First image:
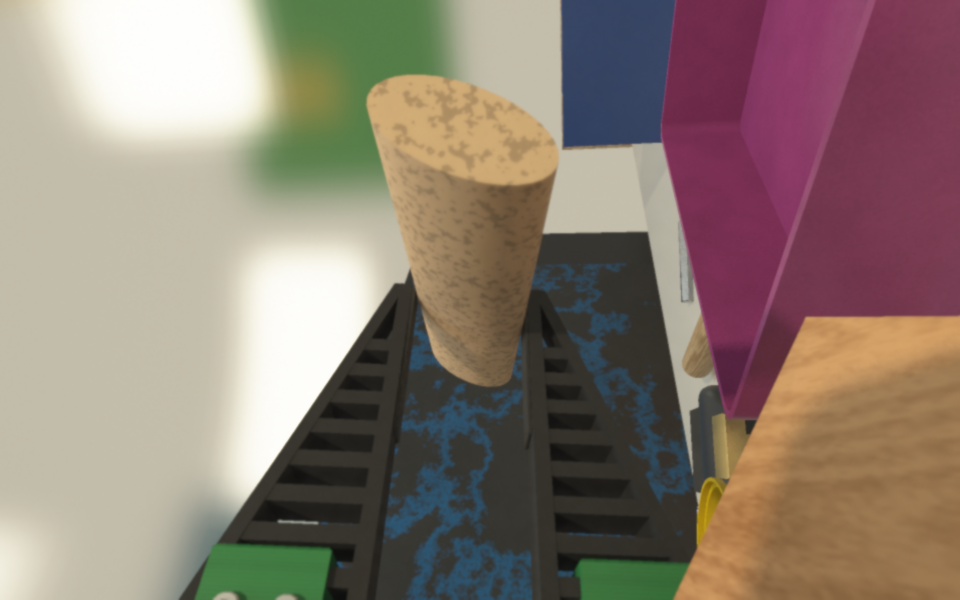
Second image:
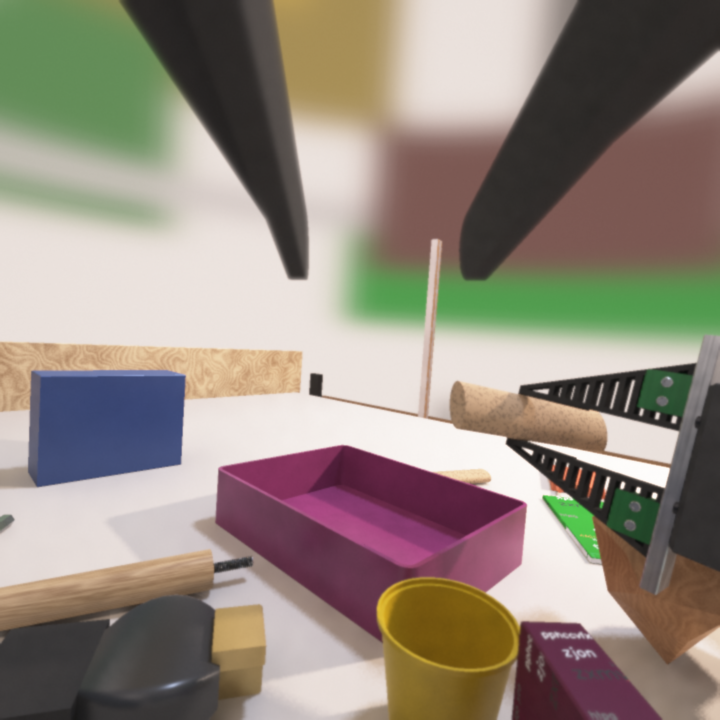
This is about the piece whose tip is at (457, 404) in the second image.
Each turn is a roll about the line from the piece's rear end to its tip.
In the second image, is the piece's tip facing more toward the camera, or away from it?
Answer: Toward
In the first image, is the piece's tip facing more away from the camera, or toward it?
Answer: Away
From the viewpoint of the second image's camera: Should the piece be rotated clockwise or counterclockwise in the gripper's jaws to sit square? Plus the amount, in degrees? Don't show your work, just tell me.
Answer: 25 degrees clockwise
